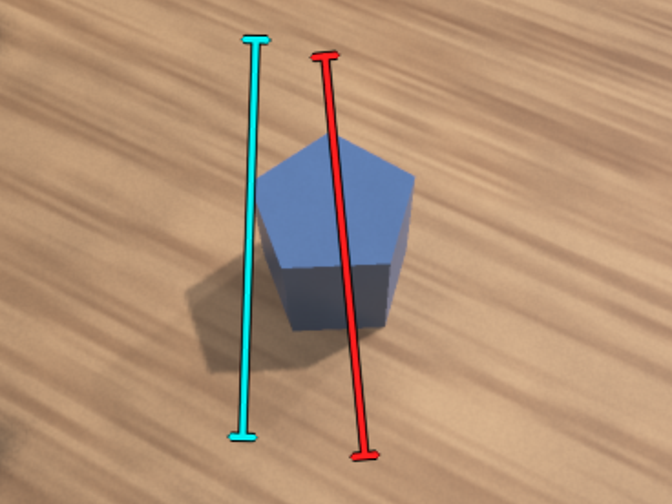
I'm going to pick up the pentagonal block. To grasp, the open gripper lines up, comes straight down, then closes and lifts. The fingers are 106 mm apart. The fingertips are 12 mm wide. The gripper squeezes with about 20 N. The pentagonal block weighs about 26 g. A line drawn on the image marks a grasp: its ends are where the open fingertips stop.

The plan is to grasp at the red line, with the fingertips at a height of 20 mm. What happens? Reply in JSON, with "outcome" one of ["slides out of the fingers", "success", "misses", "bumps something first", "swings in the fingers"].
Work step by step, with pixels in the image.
Open fingertips: (324, 56) and (364, 455)
Way in: clear.
The fingers overlap it by 13 mm from their tips.
Width at the pads: 34 mm
Once gripped, the pads press on it head-on.
Weight: about 26 g
Center of mass: (334, 240), 2 mm horizontally from the middle of where it's gripped
The pads can hold that.
Answer: {"outcome": "success"}
